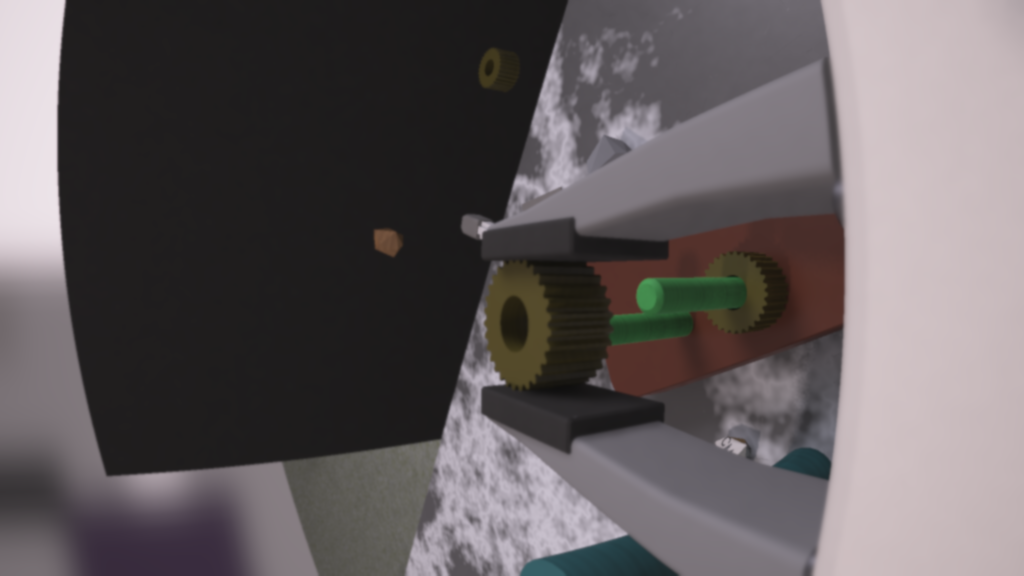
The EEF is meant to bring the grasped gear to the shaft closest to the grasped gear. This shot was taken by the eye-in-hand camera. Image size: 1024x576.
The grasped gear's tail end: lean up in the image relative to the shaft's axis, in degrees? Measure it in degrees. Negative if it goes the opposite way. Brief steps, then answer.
Leading end at (573, 321)
10 mm back along its center line: (536, 323)
If it were straight, that would be at (538, 324)
The difference has a component of 1.1 px up in the image
At about 4.59 px/mm, that's 1.1 / 4.59 = 0.2 mm
Its tail end leans asin(0.2 / 10) = 1° that way, so its leading end points down in the image
Answer: 1

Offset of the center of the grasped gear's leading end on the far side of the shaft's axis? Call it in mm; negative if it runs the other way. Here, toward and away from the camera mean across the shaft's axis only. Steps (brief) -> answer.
Leading end at (573, 321), shaft at (646, 296)
Gap along the axis ≈ 37.4 mm
Pushed straight on, it lands at (677, 313)
Its miss has a component of 29.9 px towards the camera
Scale that way ≈ 2.67 px/mm
Offset = 29.9 / 2.67 = 11.2 mm
Answer: -11.2

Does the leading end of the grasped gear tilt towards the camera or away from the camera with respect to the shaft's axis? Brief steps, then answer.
Leading end at (573, 321)
10 mm back along its center line: (536, 323)
If it were straight, that would be at (538, 324)
The difference has a component of 1.9 px away from the camera
At about 2.71 px/mm, that's 1.9 / 2.71 = 0.7 mm
Its tail end leans asin(0.7 / 10) = 4° that way, so its leading end points towards the camera
Answer: towards

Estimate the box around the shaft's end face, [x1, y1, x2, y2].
[636, 283, 656, 310]

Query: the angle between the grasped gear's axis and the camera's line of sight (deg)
54

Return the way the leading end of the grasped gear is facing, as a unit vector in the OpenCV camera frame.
[0.87, 0.00, 0.49]

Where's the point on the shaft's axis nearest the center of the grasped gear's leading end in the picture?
(542, 301)
